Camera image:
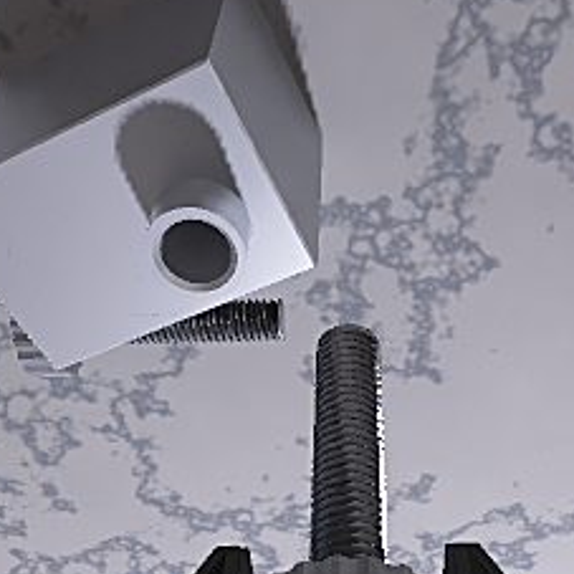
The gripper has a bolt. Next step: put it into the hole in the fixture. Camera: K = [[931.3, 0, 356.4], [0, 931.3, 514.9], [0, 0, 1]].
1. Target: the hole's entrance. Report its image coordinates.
(195, 255)
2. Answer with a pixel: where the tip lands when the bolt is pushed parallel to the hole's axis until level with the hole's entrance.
(348, 297)
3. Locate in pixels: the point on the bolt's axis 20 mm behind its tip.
(348, 425)
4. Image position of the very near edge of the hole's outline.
(196, 222)
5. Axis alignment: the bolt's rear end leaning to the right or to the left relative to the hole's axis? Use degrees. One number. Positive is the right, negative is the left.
1
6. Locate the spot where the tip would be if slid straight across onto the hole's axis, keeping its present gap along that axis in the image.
(184, 304)
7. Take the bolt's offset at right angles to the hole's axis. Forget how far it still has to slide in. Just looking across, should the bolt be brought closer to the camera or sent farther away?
closer
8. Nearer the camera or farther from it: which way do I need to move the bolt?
Nearer the camera.
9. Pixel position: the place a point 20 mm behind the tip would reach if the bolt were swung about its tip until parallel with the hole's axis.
(348, 417)
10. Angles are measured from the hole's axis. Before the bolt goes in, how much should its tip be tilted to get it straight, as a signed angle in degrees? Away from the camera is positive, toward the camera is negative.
+5°
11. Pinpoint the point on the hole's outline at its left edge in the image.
(158, 250)
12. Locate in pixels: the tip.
(348, 347)
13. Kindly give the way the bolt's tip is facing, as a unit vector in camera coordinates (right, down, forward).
[0.00, -0.78, 0.63]
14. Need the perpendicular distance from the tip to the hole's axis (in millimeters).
30.3
